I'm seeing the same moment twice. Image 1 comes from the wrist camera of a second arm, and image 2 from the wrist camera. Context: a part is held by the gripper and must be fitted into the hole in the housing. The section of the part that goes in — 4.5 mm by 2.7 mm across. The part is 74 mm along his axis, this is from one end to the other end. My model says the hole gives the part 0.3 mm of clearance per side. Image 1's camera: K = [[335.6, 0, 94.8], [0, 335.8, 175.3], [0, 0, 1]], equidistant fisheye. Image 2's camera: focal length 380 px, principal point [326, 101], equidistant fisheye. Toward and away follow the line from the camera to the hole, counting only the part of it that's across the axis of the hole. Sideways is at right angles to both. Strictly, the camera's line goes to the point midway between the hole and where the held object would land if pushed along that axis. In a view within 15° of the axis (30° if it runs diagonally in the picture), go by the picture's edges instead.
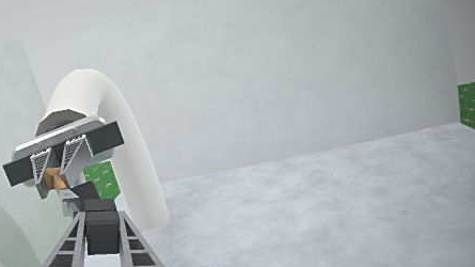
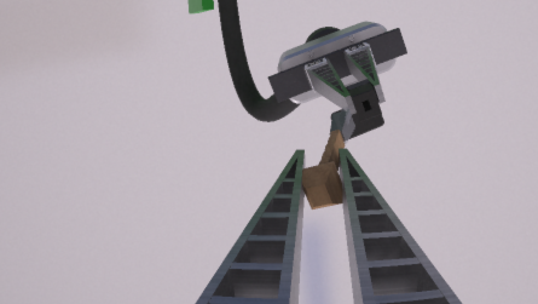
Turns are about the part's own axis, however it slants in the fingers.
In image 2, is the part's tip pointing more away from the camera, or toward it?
away

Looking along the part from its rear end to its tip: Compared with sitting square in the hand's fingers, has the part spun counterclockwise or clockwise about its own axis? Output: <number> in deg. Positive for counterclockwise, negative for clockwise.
19

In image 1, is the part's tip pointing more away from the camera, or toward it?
toward
